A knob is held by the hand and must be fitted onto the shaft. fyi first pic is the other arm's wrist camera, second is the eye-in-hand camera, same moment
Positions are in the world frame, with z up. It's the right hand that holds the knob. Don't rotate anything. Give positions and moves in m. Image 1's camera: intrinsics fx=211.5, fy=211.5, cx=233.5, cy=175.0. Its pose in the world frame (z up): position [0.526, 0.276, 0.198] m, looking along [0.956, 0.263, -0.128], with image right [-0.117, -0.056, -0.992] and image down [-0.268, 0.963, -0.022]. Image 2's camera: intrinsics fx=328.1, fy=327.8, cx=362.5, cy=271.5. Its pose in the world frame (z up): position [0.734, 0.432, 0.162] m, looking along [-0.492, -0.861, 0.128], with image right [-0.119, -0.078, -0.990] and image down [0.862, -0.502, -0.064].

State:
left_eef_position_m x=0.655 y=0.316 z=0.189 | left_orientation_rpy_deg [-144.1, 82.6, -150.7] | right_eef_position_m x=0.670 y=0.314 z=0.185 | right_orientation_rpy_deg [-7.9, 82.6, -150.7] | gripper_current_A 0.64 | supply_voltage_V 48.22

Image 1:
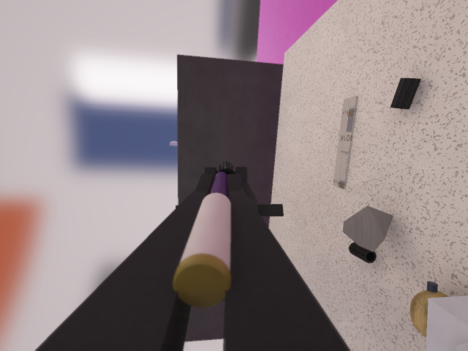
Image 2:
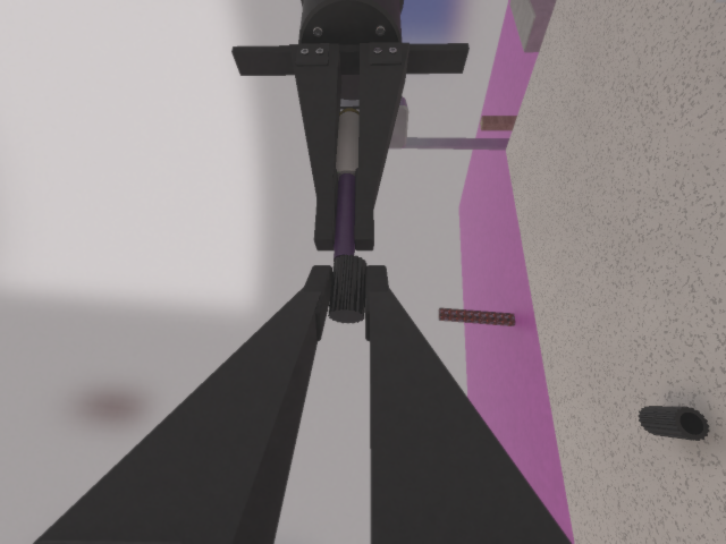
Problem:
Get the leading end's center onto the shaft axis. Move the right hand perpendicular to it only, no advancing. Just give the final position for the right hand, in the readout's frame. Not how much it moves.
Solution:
x=0.670 y=0.314 z=0.188
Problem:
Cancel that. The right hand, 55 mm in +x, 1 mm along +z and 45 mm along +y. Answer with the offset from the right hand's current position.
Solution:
x=0.055 y=0.045 z=0.001
